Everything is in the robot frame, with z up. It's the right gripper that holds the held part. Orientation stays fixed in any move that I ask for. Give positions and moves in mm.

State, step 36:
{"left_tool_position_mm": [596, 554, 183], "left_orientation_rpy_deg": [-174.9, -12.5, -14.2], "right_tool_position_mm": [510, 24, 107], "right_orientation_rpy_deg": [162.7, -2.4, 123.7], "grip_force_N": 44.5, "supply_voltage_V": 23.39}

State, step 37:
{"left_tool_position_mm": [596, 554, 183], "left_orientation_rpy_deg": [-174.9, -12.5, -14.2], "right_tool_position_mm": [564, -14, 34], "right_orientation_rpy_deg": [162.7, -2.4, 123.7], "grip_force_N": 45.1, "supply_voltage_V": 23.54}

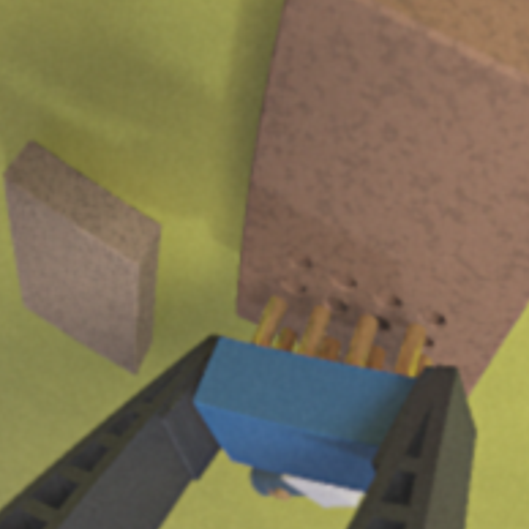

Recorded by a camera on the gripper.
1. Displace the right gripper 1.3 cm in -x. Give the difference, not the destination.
[-13, 0, 0]
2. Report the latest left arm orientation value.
[-174.9, -12.5, -14.2]
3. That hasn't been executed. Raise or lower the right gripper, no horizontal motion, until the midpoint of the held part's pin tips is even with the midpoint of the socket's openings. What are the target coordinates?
[564, -14, 27]
